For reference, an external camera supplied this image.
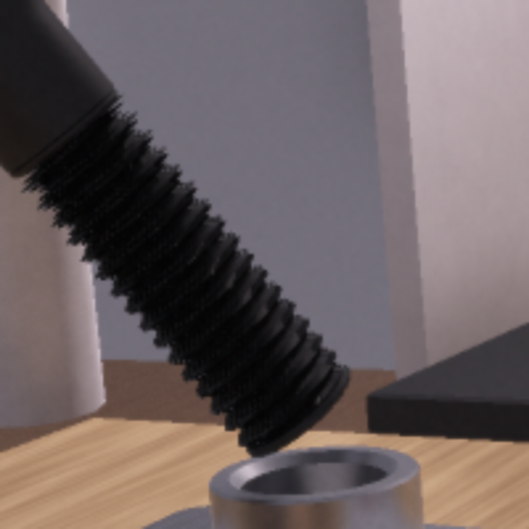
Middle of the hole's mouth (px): [313, 471]
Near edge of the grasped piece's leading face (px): [305, 433]
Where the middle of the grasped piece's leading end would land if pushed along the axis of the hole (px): [306, 472]

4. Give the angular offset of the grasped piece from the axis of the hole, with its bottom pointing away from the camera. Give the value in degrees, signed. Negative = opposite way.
5

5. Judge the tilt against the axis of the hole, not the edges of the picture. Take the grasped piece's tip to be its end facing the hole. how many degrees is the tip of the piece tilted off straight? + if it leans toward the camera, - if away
-5°
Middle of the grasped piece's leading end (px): [301, 415]
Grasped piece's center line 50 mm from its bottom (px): [21, 82]
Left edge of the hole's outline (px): [240, 478]
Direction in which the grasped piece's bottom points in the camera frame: [0.61, 0.75, 0.24]
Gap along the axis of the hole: 6.9 mm

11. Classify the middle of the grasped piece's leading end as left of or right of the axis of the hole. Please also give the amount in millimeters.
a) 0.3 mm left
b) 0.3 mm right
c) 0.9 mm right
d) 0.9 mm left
d
